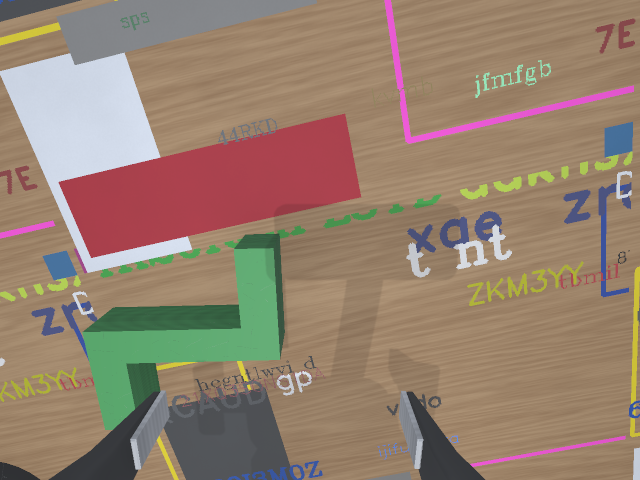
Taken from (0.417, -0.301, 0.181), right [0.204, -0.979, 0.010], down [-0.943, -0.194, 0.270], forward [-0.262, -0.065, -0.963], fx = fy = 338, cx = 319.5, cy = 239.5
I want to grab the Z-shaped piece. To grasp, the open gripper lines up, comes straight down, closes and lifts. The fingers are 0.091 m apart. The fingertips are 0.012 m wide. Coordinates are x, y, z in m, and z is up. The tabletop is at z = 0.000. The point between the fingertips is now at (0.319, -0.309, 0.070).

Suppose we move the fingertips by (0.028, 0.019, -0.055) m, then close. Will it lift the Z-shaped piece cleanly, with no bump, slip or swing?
Yes.

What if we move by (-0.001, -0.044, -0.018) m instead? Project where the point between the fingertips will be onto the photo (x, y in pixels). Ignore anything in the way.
(382, 390)

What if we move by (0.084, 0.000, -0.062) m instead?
(324, 177)

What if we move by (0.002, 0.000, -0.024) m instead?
(289, 361)

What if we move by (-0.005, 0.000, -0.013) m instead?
(285, 390)
